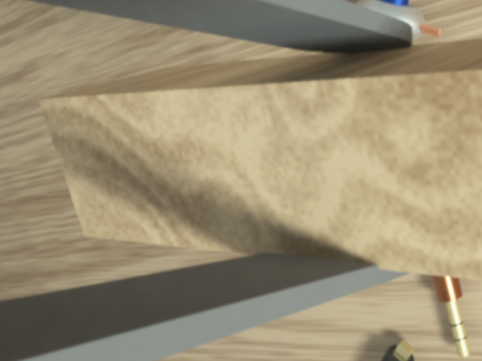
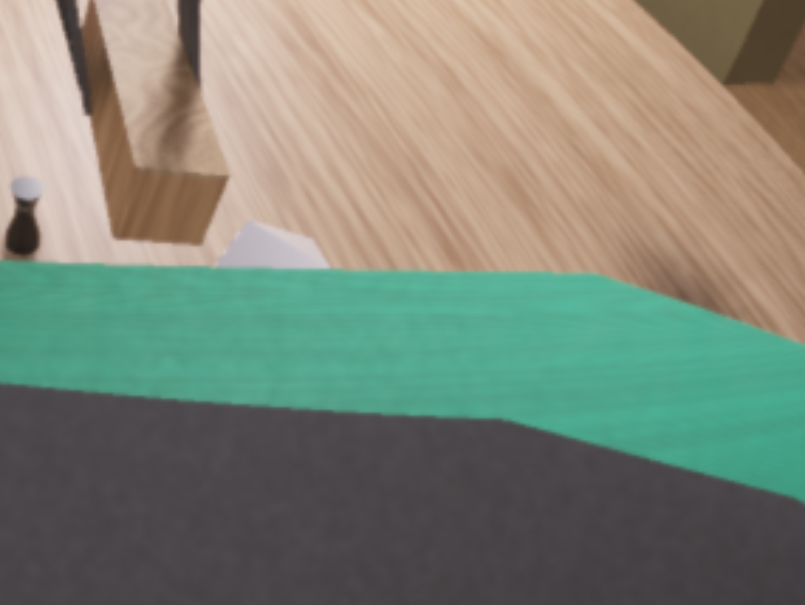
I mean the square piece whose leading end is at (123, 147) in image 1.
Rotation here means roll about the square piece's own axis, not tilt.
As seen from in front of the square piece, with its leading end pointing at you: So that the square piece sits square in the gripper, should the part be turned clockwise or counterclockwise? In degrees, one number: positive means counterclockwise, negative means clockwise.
18
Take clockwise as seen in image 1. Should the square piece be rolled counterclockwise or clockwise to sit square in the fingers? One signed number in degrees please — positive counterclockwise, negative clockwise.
-18
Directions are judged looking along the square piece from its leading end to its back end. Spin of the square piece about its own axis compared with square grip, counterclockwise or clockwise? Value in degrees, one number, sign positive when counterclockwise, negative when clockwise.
-18
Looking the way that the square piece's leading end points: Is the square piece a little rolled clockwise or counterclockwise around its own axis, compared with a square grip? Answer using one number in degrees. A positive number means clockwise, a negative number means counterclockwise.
-18
